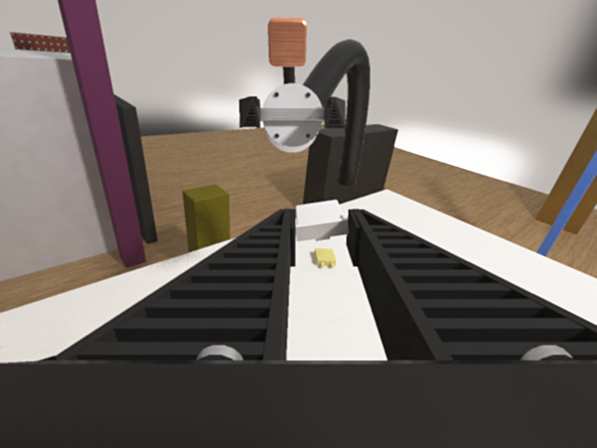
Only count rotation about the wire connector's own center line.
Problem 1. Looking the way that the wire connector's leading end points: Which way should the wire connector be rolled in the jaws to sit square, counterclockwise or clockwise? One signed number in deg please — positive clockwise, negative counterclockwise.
8
